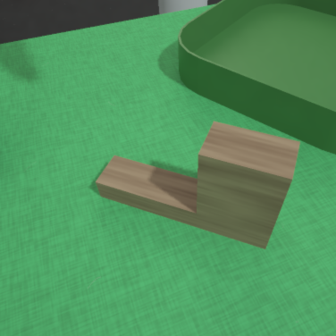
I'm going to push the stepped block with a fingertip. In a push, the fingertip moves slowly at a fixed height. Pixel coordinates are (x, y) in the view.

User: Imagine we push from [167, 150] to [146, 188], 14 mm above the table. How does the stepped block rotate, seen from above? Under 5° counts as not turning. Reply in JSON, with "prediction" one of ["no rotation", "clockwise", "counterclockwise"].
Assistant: {"prediction": "counterclockwise"}

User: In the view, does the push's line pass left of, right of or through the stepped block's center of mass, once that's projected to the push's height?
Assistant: Left of it

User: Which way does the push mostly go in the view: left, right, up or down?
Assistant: down
